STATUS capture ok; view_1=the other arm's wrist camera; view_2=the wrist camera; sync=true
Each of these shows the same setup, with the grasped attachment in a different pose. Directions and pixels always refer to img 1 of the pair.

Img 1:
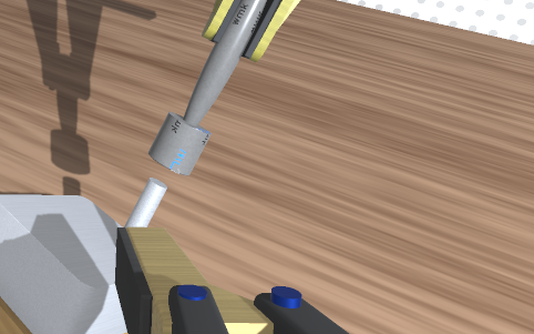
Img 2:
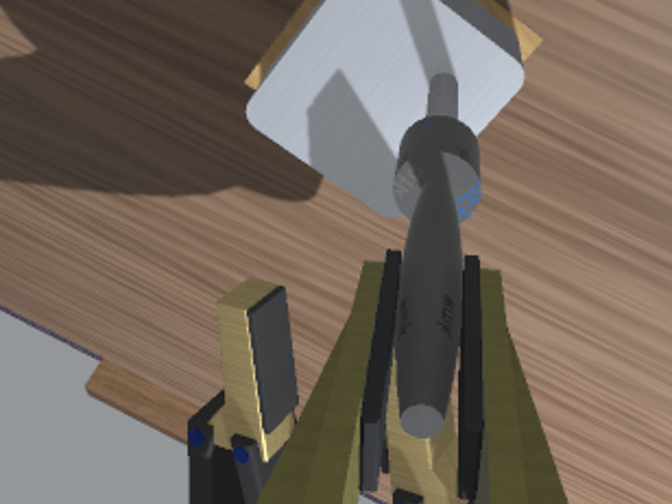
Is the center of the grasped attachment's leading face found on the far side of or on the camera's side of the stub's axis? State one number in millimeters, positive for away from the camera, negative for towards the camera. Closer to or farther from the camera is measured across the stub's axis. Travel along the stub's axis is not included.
0
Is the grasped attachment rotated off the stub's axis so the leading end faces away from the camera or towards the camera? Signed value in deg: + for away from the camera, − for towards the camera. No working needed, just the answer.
0
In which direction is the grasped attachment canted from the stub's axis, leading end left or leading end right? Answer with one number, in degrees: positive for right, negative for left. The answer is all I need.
0
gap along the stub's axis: 7 mm

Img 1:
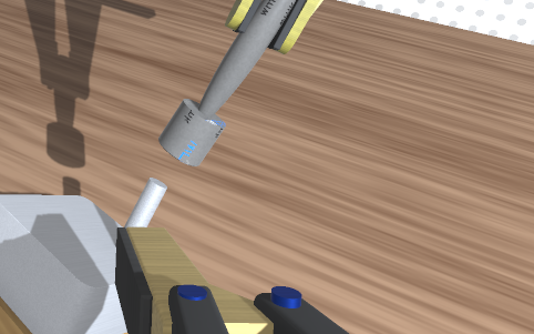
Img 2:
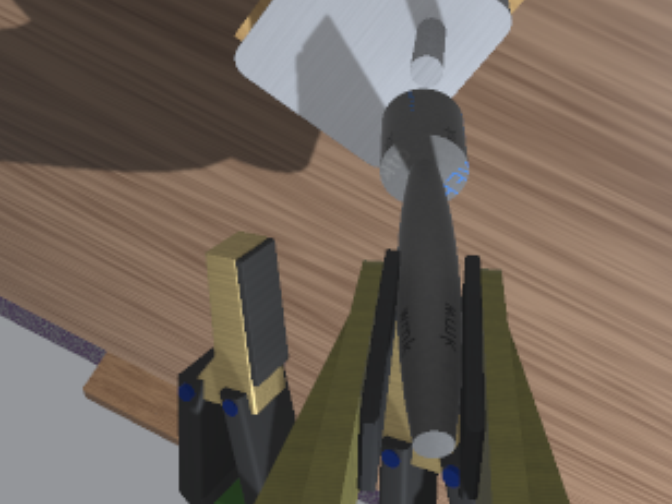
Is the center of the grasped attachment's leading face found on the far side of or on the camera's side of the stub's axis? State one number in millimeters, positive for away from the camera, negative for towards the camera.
-5
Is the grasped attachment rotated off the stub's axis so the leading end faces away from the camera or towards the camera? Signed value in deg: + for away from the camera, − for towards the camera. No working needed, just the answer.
+8
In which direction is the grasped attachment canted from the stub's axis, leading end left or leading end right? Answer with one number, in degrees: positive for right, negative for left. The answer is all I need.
-6
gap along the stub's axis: 13 mm
